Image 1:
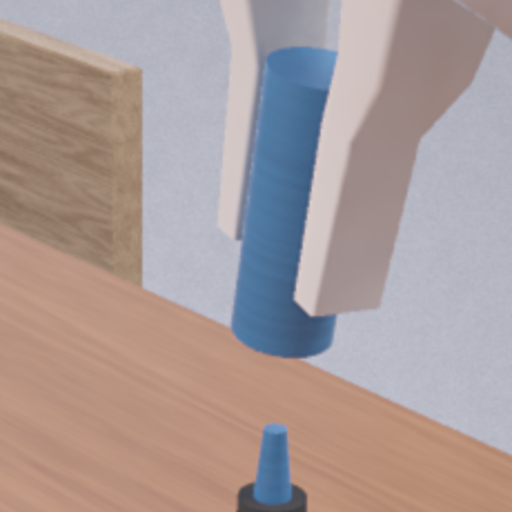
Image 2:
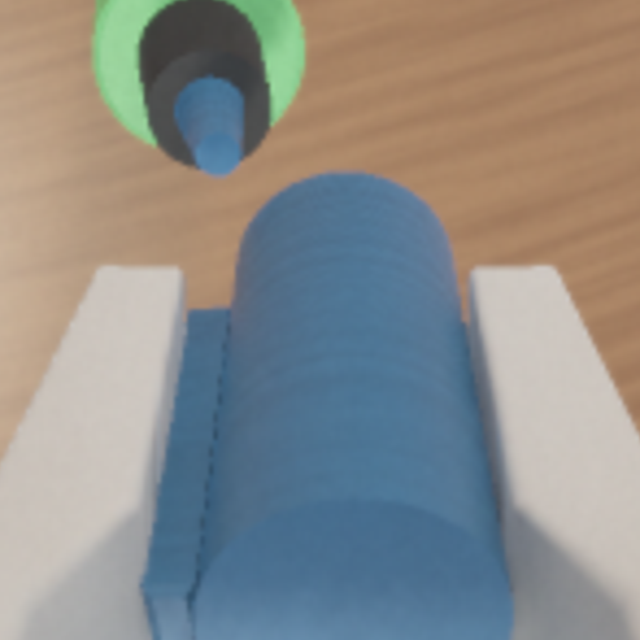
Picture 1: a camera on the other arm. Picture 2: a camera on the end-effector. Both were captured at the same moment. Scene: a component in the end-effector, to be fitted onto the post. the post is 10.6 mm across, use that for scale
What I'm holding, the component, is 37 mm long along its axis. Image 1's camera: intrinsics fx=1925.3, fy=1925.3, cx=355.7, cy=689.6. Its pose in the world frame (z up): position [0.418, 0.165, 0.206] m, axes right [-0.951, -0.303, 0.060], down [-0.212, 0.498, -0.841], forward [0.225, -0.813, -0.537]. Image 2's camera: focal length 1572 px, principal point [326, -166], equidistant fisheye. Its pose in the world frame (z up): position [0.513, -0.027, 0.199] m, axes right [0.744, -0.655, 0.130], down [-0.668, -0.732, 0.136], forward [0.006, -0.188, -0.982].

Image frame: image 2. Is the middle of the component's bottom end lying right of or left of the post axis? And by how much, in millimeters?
Right, 6.1 mm

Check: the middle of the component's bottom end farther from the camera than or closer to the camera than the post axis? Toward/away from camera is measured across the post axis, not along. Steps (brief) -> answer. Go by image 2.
Image 2: leading end at [345, 268], post at [218, 154]
Image 1: leading end at [281, 333], post at [275, 428]
Let g be the gap along the axis, d the offset away from image 2's camera, and s the offset to the right in image 2
s ≈ 6.1 mm
In image 2 it looks 8.8 mm out along the axis: 0.34 g + 0.94 d - 0.08 s = 8.8
In image 1 it looks 12.7 mm out along the axis: 0.91 g + 0.29 d + 0.3 s = 12.7
Solving: g = 9.9 mm, d = 6.3 mm
Final answer: Farther

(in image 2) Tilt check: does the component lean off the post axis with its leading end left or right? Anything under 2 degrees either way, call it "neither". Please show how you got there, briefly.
Leading end at [345, 268]
30 mm back along its center line: [351, 538]
If it were straight, that would be at [434, 515]
The difference has a component of 85.9 px left
At about 21.2 px/mm, that's 85.9 / 21.2 = 4.1 mm
Its back end leans asin(4.1 / 30) = 8° that way, so its leading end points right
Final answer: Right

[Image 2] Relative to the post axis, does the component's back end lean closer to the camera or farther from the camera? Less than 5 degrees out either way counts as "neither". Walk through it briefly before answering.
If it were straight, the component would be seen about 25° from end-on
It's seen about 26° from end-on
Its back end leans 26 - 25 = 1° farther from the camera, so its leading end points closer to the camera
Final answer: neither
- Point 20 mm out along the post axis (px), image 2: [241, 270]
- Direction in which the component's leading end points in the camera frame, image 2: [0.00, -0.17, 0.98]
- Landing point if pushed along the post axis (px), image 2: [325, 213]
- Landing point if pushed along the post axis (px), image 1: [279, 401]
